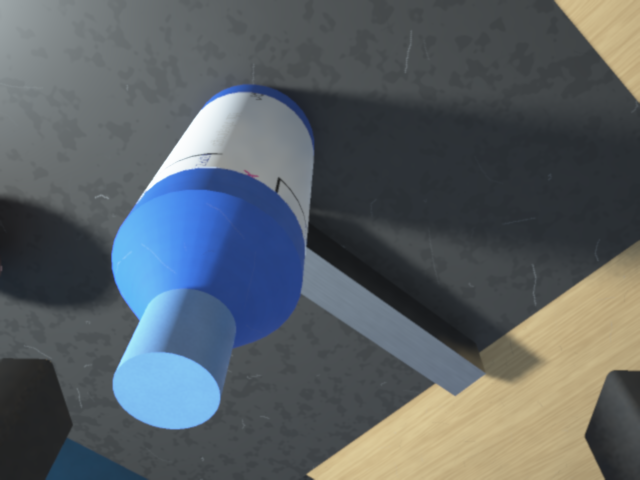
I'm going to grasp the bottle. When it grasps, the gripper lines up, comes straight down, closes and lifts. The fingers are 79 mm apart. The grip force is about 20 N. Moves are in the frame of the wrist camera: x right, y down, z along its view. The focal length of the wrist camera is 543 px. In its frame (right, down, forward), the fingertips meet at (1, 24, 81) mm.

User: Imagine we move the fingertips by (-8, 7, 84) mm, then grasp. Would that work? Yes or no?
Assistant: No

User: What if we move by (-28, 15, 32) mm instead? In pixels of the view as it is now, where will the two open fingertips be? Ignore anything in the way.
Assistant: (4, 424) and (382, 432)

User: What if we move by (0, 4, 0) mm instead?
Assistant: (64, 421) and (593, 432)

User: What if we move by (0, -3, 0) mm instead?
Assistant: (64, 375) and (593, 385)

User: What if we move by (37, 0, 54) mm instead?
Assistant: (315, 332) and (635, 338)
